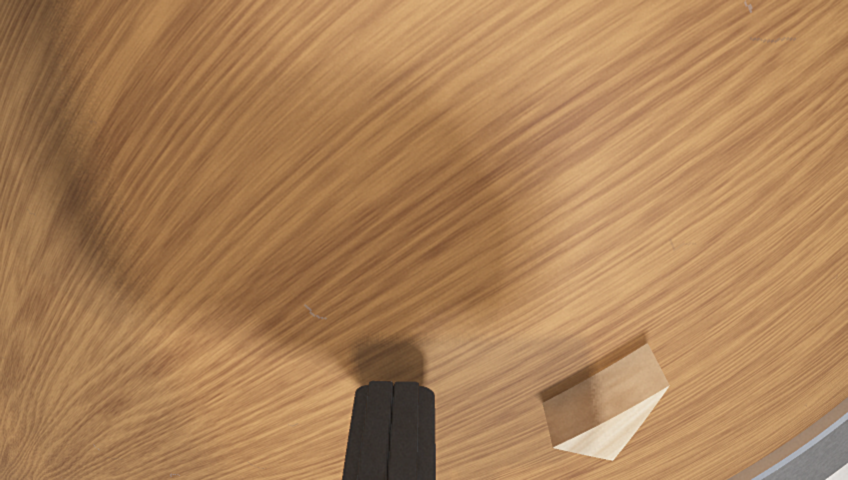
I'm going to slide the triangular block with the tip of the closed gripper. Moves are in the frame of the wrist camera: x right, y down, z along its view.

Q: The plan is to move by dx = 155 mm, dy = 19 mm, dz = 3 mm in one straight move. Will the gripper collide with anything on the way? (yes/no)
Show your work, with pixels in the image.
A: Path of the gripper's tip: (395, 405) to (760, 406)
Height above the table: 13 mm to 18 mm
After 46 mm, a finger hits the triangular block at (559, 444).
Answer: yes
